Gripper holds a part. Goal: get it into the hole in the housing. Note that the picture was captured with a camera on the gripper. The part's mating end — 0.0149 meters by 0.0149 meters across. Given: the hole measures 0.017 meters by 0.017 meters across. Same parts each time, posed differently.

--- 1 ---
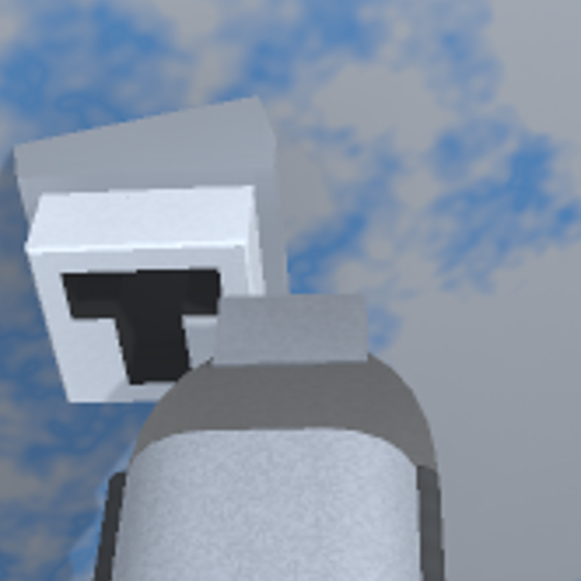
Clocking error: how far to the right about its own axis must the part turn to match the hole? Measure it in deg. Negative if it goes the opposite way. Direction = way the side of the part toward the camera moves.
0

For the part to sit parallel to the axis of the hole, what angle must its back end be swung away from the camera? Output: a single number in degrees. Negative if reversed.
0
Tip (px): [297, 344]
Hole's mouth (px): [150, 329]

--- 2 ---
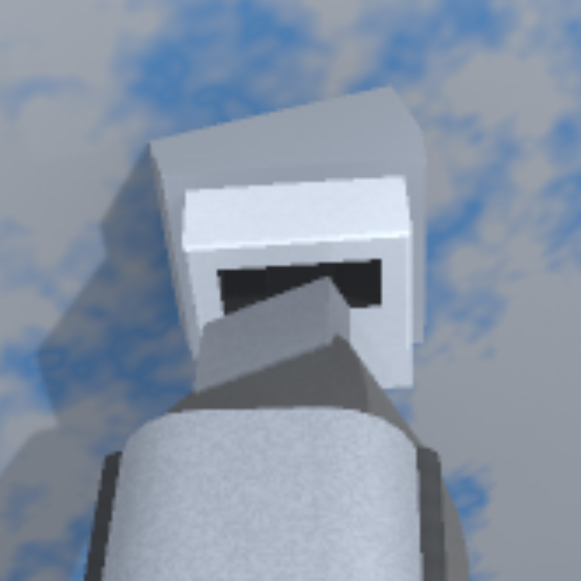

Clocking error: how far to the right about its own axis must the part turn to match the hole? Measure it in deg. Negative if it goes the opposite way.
25

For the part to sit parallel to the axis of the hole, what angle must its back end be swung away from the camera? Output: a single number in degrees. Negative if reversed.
1

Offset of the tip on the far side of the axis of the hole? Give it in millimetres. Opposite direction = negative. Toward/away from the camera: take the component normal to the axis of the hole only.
0
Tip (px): [299, 343]
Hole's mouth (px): [303, 323]

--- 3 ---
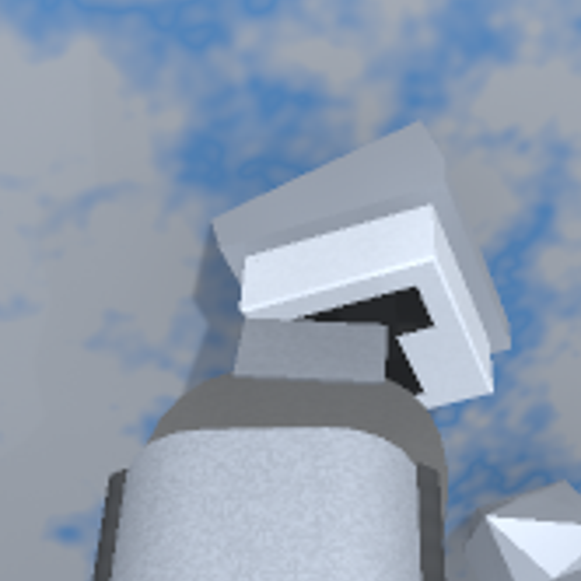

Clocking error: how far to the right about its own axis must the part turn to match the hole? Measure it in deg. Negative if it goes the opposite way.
-22

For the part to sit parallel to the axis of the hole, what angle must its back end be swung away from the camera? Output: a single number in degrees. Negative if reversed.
8

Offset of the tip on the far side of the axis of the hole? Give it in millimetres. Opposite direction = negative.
-7
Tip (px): [316, 374]
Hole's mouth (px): [371, 354]

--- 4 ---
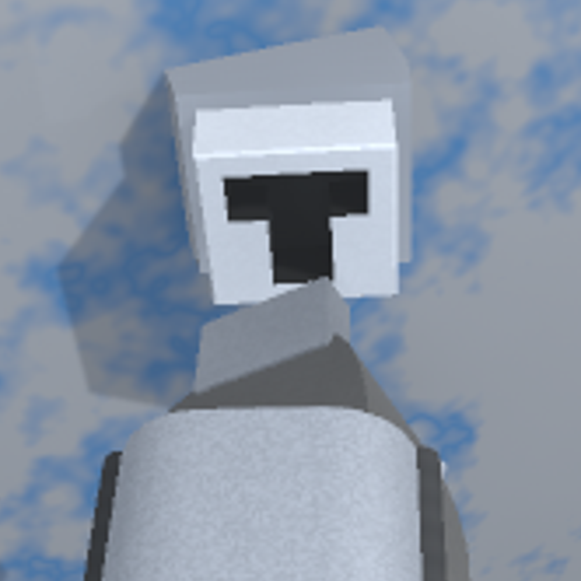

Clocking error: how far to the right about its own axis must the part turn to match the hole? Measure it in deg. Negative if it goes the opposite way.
25

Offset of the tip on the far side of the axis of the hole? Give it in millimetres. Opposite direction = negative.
-2
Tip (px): [299, 343]
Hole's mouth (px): [299, 229]

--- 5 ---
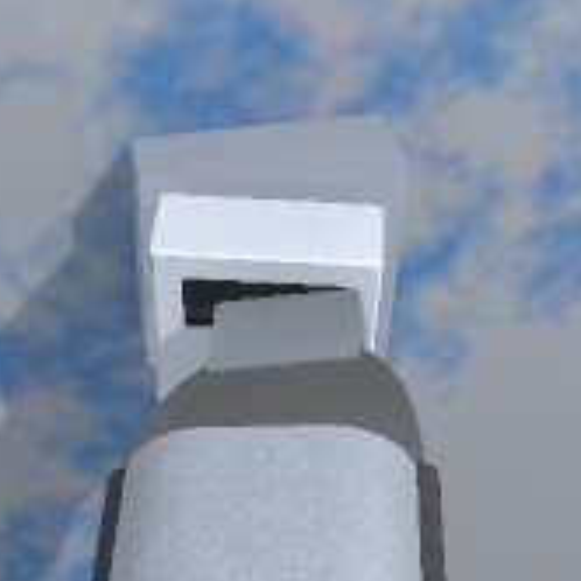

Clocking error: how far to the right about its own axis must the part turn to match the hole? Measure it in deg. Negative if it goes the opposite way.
12

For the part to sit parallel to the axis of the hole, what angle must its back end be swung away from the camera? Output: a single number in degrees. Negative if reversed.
0
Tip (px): [299, 344]
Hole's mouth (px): [263, 342]

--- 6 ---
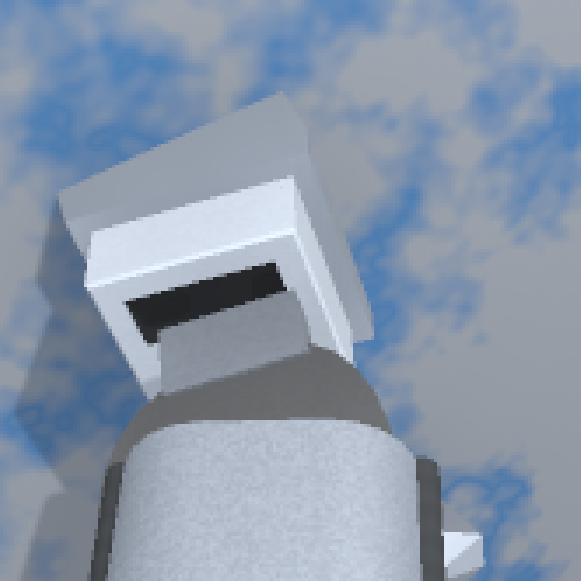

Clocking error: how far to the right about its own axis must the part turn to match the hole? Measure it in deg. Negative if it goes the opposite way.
-1

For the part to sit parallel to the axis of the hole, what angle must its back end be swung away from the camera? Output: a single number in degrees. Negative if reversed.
2

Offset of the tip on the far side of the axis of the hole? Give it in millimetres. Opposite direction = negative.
-1
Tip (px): [247, 356]
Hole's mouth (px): [225, 337]

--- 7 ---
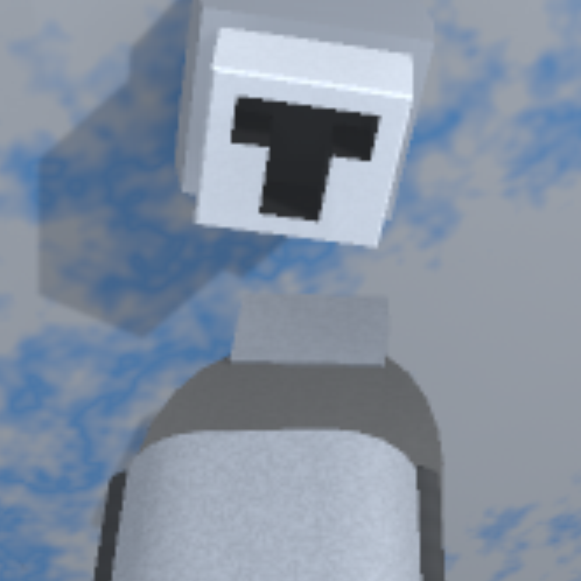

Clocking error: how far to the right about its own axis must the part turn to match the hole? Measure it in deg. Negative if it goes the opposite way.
11

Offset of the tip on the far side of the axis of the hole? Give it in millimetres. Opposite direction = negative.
4
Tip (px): [320, 344]
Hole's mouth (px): [298, 163]

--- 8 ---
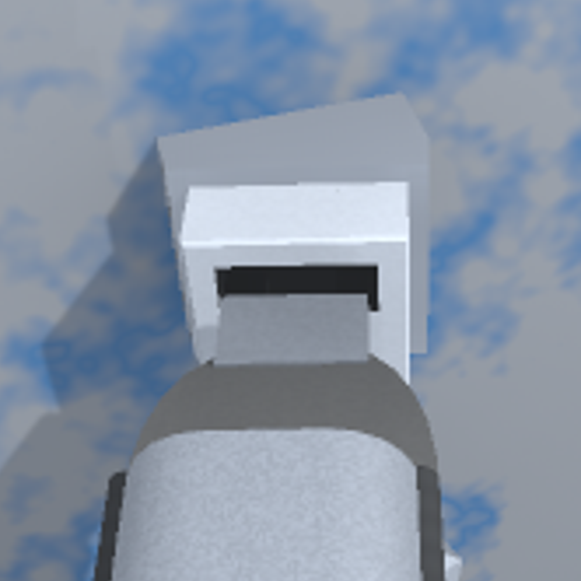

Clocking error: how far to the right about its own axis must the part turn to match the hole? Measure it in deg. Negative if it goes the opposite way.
0

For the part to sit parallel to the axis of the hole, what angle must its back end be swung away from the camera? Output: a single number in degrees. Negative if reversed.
0

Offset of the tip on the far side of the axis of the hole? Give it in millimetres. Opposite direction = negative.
0
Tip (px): [299, 344]
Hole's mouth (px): [300, 325]
